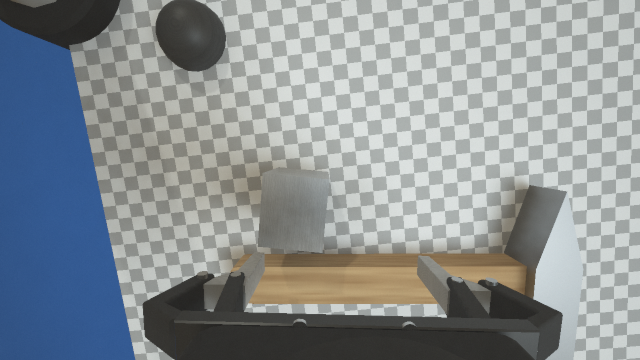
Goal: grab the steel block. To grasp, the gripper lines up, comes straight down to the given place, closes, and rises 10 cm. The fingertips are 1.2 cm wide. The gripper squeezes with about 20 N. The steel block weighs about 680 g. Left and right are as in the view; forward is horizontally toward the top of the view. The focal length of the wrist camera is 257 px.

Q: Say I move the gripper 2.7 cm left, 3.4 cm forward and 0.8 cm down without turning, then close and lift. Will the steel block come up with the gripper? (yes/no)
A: yes

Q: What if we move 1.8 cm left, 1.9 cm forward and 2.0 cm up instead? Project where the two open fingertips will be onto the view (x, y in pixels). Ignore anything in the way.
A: [218, 242] and [397, 246]

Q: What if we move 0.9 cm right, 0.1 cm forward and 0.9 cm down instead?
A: [283, 253] and [427, 256]
